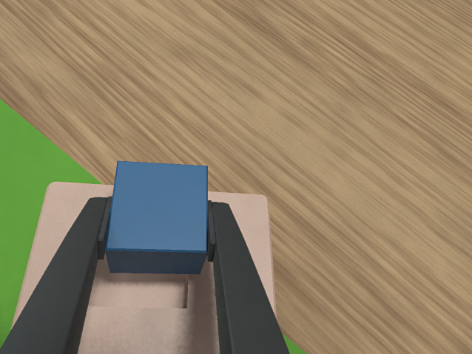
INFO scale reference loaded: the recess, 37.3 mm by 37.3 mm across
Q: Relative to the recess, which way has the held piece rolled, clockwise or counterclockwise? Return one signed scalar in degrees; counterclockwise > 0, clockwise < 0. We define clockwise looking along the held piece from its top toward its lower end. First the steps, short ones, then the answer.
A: Across its lower end, its midline runs from (117, 230) to (198, 232)
Matched to the recess, that would run from (117, 229) to (198, 233)
So it's rolled about 1° counterclockwise
Answer: +1

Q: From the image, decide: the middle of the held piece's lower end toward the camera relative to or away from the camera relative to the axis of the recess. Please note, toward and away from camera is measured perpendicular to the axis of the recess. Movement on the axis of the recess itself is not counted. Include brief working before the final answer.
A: Lower end at (158, 231), recess at (138, 253)
Gap along the axis ≈ 8.2 mm
Pushed straight in, it lands at (157, 239)
Its miss has a component of 13.7 px away from the camera
Scale that way ≈ 2.64 px/mm
Offset = 13.7 / 2.64 = 5.2 mm
Answer: Away

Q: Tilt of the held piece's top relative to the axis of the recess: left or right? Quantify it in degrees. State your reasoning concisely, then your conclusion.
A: Lower end at (158, 231)
20 mm back along its center line: (160, 208)
If it were straight, that would be at (160, 209)
The difference has a component of 0.3 px left
At about 3.14 px/mm, that's 0.3 / 3.14 = 0.1 mm
Its top leans asin(0.1 / 20) = 0° that way
Answer: 0°

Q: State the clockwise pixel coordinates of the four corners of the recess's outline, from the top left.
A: (94, 203), (191, 209), (187, 308), (76, 305)

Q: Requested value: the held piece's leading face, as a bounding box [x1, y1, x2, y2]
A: [111, 193, 199, 273]

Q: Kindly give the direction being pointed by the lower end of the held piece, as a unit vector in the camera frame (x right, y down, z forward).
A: [-0.16, 0.56, 0.81]

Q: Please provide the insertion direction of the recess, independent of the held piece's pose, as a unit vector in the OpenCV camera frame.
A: [-0.17, 0.55, 0.81]

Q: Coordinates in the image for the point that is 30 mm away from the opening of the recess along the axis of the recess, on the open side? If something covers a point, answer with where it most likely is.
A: (137, 222)

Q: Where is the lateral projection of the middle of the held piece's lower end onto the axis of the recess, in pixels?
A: (138, 245)
